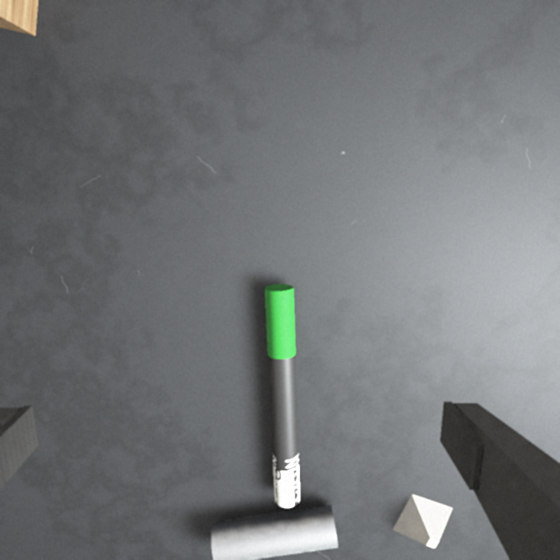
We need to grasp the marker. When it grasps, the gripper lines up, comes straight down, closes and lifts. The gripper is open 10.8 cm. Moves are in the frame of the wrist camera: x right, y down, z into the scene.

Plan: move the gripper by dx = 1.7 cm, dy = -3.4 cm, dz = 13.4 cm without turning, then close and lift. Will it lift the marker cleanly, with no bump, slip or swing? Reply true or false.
true

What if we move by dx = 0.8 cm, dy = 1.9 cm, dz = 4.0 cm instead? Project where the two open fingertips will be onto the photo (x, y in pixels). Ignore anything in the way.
(120, 440) and (422, 437)

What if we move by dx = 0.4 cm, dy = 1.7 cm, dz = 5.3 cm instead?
(121, 424) and (400, 422)

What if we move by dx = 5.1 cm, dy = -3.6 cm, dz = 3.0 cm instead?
(237, 286) and (559, 284)

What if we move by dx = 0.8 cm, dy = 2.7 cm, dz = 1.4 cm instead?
(89, 500) and (449, 496)

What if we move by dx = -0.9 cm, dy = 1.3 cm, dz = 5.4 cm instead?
(89, 413) and (367, 411)

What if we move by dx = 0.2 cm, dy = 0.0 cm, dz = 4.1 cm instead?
(105, 387) and (405, 384)

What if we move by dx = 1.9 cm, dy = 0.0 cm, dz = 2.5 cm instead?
(136, 399) and (470, 396)
